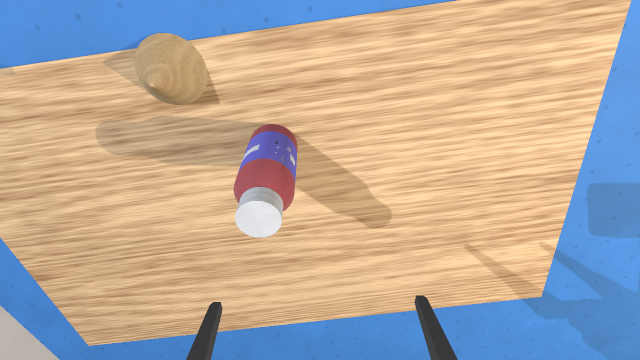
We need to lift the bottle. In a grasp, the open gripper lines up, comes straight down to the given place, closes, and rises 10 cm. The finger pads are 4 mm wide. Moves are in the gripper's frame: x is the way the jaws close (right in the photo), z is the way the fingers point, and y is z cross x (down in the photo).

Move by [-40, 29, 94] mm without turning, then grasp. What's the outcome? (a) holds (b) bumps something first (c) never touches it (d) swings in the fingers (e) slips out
a

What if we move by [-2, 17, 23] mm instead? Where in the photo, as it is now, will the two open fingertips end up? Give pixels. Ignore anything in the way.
[236, 286] and [391, 281]

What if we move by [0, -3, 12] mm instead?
[227, 272] and [407, 267]

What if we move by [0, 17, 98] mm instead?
[261, 188] and [369, 185]

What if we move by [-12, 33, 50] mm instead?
[230, 266] and [357, 262]

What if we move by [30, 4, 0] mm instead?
[312, 310] and [500, 304]

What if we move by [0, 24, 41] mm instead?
[249, 265] and [386, 261]

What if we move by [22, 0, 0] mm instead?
[288, 303] and [481, 296]

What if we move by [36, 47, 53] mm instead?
[323, 279] and [443, 275]
